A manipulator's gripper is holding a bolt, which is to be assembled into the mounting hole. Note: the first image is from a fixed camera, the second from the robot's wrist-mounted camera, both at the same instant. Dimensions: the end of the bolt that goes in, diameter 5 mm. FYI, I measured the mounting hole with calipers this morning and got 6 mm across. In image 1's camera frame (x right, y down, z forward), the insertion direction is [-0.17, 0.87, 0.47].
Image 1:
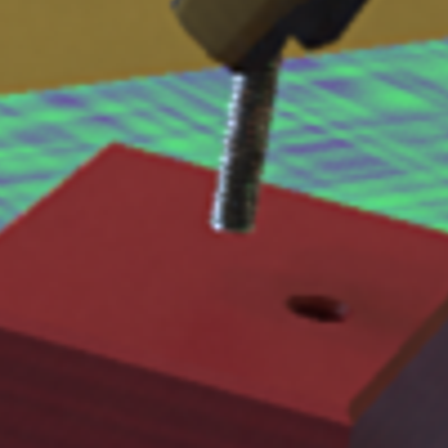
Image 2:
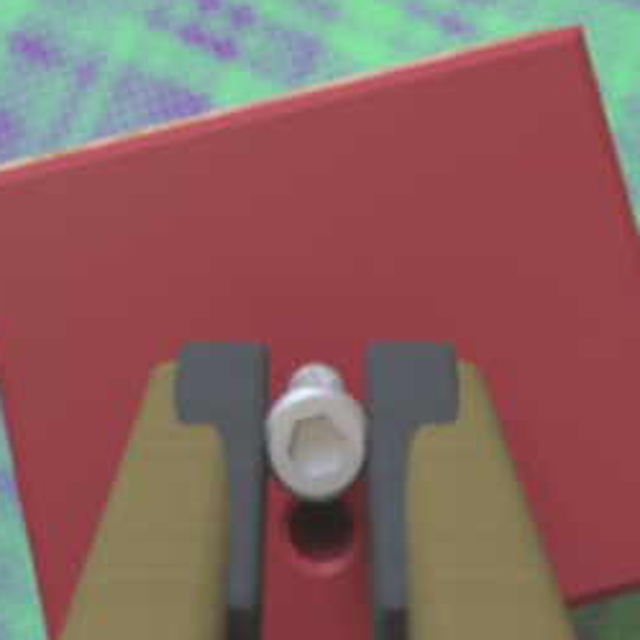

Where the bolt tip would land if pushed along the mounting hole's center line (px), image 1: x=224, y=273
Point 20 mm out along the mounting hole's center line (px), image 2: x=322, y=573
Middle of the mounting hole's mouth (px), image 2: x=321, y=529
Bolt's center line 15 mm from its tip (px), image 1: x=253, y=98

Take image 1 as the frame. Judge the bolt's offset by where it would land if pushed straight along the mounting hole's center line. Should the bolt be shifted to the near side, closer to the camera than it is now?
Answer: Yes

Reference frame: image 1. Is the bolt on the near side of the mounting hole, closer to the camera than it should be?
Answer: No
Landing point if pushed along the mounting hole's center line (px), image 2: x=315, y=386
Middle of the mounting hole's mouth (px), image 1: x=319, y=308
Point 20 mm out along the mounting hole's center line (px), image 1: x=349, y=137
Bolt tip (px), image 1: x=232, y=226
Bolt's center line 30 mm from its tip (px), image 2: x=316, y=435
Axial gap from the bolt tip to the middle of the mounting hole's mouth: 5.6 mm

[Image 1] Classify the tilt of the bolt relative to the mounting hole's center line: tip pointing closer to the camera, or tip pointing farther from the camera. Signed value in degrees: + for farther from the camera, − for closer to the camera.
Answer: 0
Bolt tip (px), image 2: x=315, y=392

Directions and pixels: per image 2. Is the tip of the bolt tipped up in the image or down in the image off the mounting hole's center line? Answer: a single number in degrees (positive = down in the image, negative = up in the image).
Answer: 0
